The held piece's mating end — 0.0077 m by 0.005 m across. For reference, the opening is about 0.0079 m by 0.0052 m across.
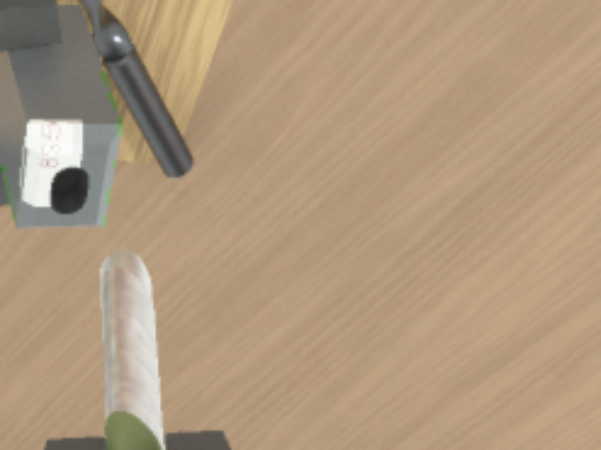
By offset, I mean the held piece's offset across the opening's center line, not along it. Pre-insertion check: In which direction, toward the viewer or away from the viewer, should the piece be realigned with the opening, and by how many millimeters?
Away from the viewer, 9 mm

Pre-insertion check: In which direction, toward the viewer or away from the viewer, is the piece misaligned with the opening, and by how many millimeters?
Toward the viewer, 9 mm

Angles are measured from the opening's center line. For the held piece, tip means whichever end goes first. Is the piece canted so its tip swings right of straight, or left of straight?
Right

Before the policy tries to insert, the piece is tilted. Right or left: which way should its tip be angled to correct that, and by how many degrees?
Left, 10 degrees

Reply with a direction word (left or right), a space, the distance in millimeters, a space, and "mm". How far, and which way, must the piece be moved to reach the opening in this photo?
left 4 mm

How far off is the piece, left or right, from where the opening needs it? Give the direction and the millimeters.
4 mm right

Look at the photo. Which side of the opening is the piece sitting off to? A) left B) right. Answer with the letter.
B

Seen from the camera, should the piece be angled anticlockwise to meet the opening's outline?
No
